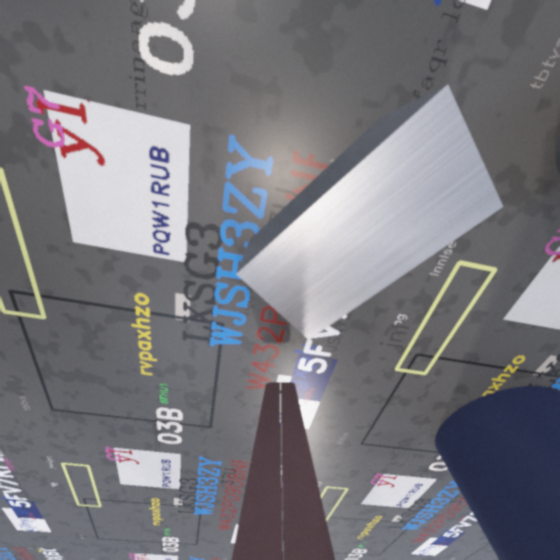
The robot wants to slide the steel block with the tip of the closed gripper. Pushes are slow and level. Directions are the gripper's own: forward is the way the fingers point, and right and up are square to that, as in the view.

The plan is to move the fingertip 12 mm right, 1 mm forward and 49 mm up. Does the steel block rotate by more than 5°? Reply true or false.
false
